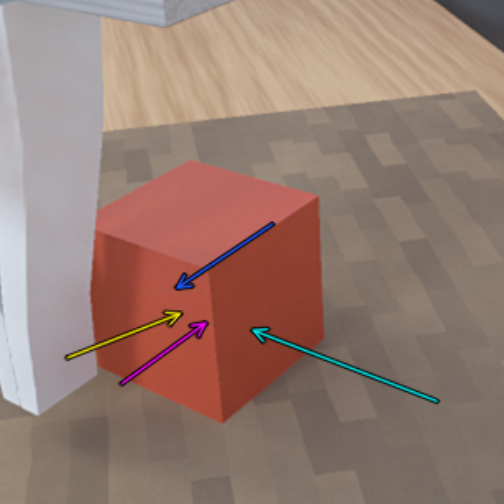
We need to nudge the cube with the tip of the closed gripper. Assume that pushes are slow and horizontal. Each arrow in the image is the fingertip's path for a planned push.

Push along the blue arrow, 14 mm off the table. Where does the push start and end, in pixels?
From [272, 224] to [177, 287]

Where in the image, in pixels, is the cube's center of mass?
[205, 283]

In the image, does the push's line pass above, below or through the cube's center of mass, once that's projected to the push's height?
Above it

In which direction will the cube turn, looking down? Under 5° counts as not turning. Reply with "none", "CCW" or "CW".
CCW
